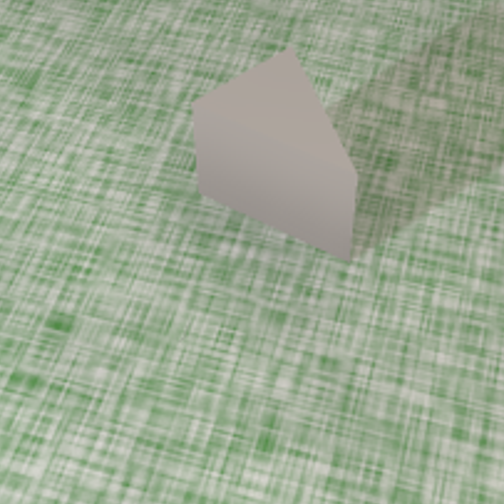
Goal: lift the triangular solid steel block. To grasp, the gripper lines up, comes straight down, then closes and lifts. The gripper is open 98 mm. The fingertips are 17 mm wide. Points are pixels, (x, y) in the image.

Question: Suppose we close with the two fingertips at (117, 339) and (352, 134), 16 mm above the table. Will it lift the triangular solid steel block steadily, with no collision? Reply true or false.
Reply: true
